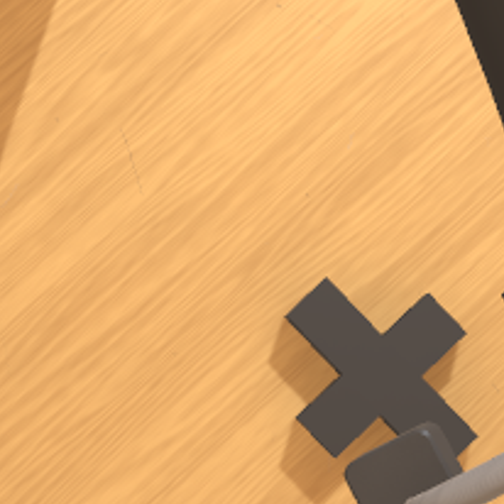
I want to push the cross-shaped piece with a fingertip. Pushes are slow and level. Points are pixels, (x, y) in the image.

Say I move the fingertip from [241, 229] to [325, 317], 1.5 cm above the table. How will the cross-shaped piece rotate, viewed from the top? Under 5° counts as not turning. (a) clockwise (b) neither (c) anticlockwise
b
